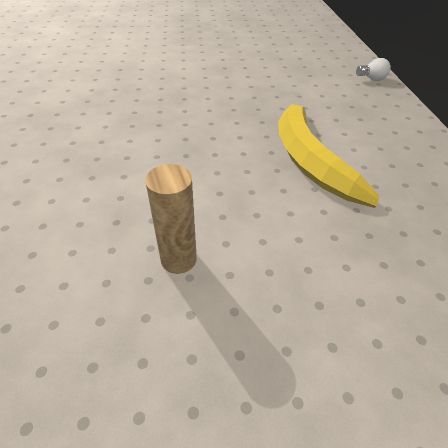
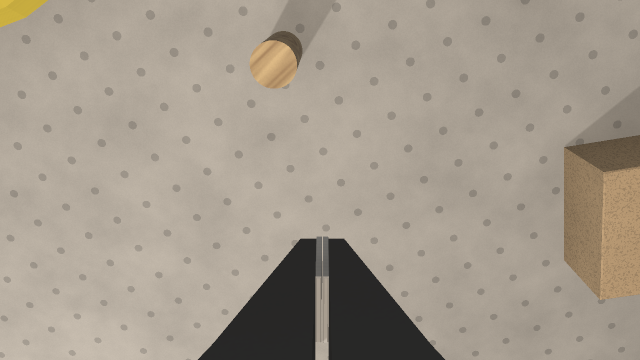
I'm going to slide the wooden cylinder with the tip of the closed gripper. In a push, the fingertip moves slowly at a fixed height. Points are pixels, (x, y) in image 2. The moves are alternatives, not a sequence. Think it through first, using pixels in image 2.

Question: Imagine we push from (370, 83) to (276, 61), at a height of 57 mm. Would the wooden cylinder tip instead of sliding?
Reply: Center of mass: (279, 56)
The push is 57 mm up, and the edge of the base is 12 mm past the center of mass.
Tipping takes table friction over about 0.2, and most tables have more.
Answer: Yes

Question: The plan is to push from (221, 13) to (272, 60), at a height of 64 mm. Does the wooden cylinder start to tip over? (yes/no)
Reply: Center of mass: (279, 56)
The push is 64 mm up, and the edge of the base is 12 mm past the center of mass.
Tipping takes table friction over about 0.2, and most tables have more.
Answer: yes
